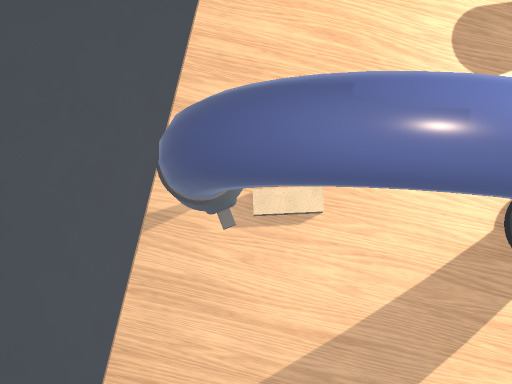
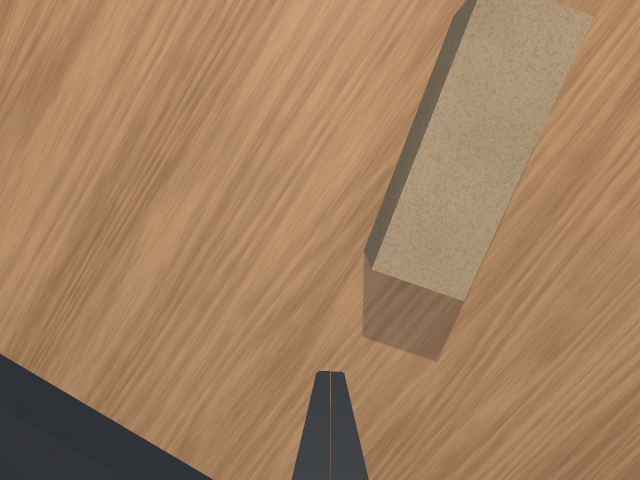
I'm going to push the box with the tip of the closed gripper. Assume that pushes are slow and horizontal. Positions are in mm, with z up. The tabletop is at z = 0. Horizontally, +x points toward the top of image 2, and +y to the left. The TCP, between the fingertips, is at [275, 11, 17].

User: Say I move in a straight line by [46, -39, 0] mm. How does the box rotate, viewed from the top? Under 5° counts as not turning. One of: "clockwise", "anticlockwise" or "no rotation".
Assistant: anticlockwise
